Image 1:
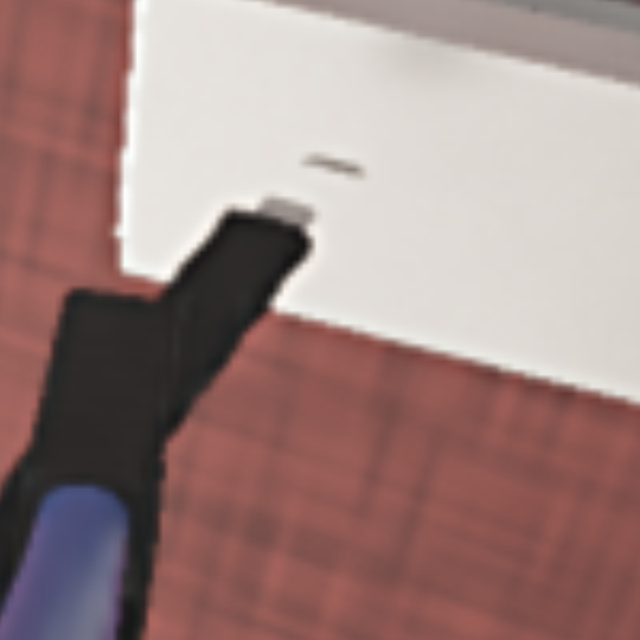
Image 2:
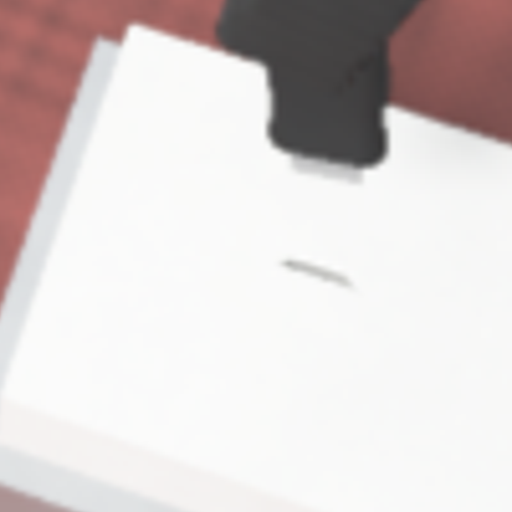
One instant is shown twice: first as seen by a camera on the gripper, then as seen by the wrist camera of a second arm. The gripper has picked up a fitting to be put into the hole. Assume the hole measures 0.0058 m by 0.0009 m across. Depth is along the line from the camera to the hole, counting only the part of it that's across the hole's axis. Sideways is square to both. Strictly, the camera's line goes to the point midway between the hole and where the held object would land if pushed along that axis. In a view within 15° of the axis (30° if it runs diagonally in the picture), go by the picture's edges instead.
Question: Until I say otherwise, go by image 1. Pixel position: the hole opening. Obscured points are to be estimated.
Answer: (334, 165)
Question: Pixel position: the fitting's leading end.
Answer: (290, 203)
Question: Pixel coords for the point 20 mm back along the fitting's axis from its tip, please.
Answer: (187, 332)
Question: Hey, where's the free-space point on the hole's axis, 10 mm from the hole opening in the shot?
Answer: (306, 227)
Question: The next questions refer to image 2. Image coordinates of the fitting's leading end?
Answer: (327, 174)
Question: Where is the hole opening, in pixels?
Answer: (320, 271)
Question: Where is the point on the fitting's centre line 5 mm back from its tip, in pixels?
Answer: (327, 138)
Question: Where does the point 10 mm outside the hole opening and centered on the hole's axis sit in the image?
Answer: (341, 210)
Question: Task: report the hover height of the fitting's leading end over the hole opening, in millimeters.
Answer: 10
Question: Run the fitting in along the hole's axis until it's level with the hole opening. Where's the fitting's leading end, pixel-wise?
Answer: (306, 237)
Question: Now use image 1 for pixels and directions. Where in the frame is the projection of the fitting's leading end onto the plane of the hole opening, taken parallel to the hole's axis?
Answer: (320, 140)
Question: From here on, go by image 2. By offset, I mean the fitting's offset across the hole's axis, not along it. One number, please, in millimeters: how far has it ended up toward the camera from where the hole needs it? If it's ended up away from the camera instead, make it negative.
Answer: -2 mm
